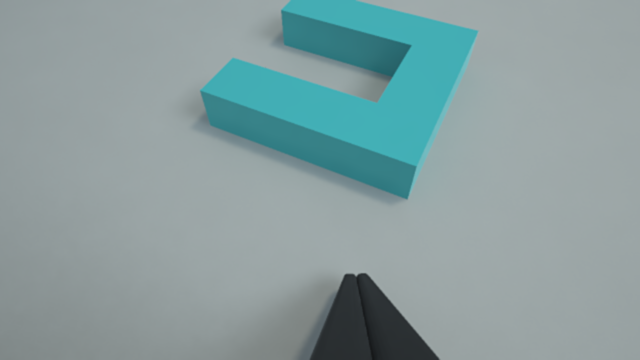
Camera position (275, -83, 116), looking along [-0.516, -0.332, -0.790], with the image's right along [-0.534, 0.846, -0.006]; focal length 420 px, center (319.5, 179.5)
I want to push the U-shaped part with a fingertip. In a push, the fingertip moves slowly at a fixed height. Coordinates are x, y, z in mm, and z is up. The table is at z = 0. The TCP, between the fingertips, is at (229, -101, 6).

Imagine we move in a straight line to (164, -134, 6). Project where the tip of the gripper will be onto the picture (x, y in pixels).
(362, 107)

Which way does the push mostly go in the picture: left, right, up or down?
up

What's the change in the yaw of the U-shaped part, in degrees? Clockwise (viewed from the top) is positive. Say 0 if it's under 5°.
0

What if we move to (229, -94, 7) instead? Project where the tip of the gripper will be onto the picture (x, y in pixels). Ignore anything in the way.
(376, 295)

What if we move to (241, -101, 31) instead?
(335, 280)
